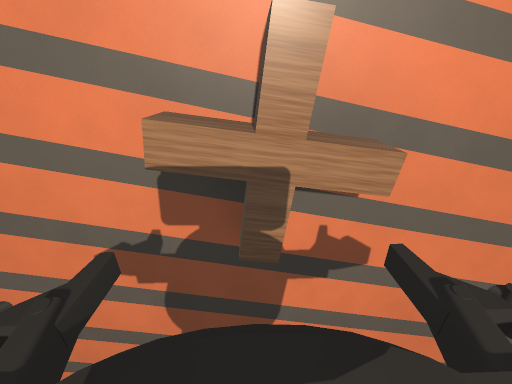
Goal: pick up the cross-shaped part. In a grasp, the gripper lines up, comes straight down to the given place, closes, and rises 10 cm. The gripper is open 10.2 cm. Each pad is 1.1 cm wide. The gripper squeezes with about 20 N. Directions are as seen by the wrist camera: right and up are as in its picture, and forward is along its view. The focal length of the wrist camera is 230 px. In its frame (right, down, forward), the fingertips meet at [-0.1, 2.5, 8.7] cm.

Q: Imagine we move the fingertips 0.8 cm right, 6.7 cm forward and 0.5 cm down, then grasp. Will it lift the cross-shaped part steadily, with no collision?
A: Yes

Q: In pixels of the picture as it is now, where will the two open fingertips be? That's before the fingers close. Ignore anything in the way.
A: [190, 239] and [342, 235]

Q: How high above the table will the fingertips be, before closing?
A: 1.0 cm

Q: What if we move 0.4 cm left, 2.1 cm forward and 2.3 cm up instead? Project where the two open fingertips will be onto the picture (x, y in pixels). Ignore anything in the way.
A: [136, 200] and [352, 194]
